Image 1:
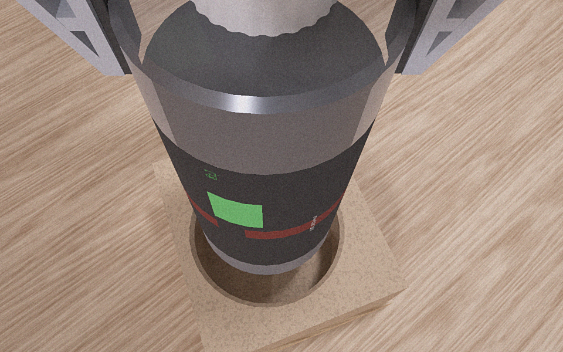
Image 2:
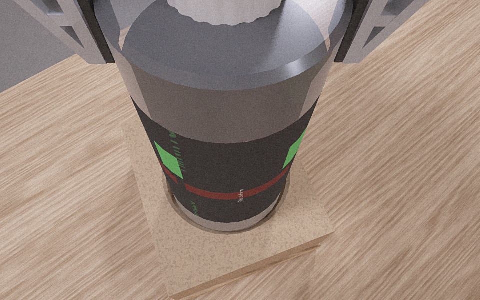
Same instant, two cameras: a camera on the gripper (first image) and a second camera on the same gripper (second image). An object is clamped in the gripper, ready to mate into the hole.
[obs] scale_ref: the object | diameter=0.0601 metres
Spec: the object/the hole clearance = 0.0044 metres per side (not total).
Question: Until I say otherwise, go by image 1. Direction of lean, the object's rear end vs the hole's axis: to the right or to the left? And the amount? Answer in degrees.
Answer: Right, 2°

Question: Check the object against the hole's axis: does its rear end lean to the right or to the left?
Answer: Right

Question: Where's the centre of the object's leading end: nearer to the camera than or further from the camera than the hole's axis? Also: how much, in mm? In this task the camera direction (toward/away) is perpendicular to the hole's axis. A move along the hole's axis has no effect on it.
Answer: Further, 6.1 mm

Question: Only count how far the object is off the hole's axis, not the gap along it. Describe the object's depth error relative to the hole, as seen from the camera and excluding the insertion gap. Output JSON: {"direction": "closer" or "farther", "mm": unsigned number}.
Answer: {"direction": "farther", "mm": 6.1}
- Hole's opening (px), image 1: [266, 227]
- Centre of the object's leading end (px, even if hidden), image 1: [266, 211]
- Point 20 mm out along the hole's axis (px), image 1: [265, 211]
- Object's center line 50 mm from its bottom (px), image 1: [265, 160]
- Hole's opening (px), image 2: [226, 170]
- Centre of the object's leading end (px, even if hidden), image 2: [227, 177]
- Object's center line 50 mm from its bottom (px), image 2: [226, 133]
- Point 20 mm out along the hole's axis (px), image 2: [227, 155]
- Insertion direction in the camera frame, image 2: [-0.06, 0.43, 0.90]
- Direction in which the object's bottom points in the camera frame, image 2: [-0.03, 0.43, 0.90]
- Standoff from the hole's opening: 5.1 mm
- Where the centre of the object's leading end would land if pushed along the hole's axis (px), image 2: [227, 180]
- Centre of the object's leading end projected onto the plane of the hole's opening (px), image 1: [266, 214]

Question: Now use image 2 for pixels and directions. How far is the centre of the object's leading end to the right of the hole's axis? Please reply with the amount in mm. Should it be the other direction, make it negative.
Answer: 0.4
